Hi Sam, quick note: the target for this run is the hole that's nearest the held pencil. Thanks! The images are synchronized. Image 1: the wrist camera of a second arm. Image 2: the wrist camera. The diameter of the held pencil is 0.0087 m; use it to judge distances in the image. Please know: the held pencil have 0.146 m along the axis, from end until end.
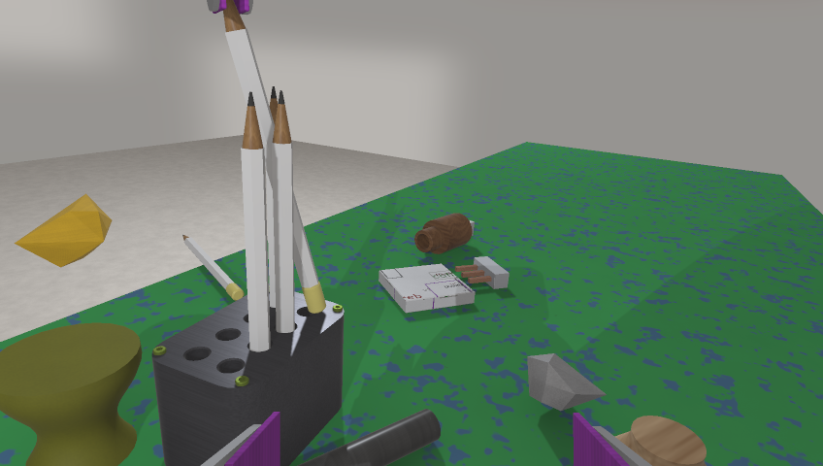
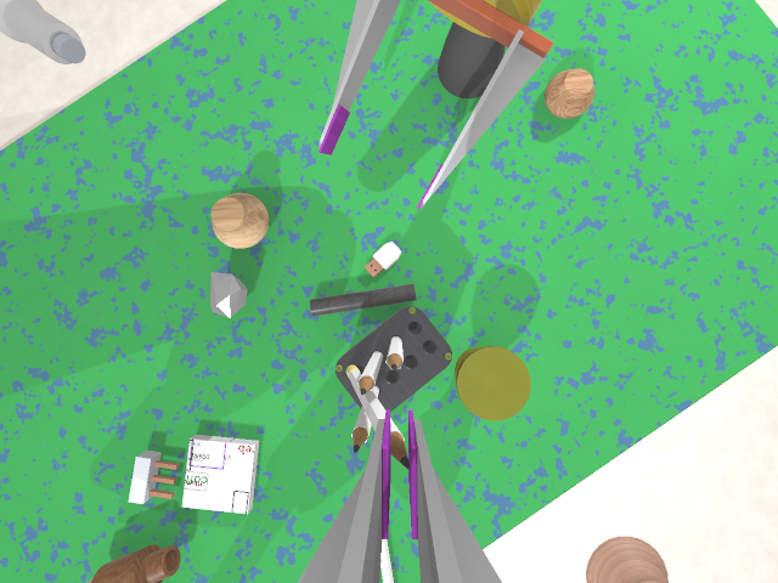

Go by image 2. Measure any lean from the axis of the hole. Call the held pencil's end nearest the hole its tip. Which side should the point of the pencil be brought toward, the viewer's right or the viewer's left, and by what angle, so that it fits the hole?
The viewer's right, 14°
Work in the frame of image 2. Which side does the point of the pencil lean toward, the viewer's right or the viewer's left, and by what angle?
The viewer's left, 14°
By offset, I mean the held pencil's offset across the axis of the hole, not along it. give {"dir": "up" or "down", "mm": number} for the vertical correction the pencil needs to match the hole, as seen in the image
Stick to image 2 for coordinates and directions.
{"dir": "down", "mm": 1.5}
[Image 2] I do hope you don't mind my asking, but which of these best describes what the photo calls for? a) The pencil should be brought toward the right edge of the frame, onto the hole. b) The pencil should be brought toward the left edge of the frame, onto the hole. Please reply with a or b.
a
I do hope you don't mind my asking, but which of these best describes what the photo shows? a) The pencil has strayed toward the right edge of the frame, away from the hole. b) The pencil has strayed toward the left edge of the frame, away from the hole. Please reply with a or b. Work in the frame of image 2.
b
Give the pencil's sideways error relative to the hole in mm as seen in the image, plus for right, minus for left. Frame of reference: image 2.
-4.5 mm
